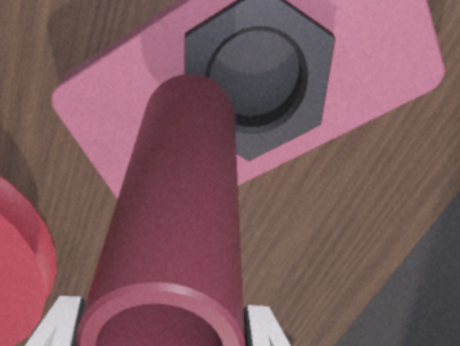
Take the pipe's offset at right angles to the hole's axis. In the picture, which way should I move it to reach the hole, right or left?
right

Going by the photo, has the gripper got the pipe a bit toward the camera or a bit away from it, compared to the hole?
A bit away from the camera, 10 mm.

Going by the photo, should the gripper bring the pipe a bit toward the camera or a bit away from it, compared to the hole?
A bit toward the camera, 10 mm.
